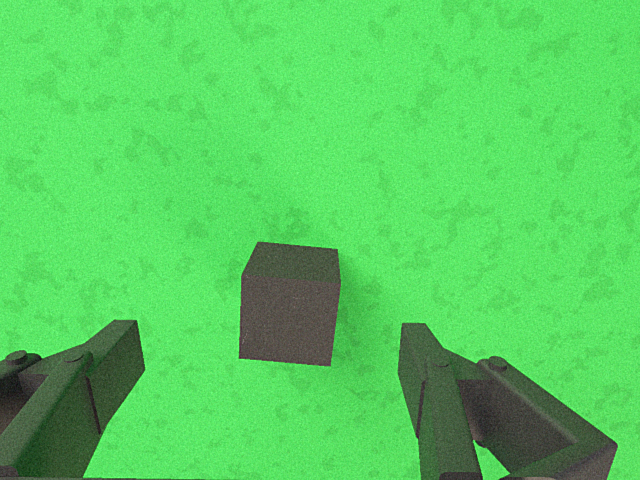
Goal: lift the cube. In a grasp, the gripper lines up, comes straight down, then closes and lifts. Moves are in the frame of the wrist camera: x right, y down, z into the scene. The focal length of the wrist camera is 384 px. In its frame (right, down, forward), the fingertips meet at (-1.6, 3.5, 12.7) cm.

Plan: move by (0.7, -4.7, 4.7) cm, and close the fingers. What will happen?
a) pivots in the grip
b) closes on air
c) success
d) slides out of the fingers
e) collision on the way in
b

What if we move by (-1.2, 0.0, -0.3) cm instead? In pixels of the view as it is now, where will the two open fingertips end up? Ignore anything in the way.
(99, 348) and (363, 351)

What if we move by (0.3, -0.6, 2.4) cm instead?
(178, 314) and (395, 317)

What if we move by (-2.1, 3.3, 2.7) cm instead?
(119, 409) and (332, 412)
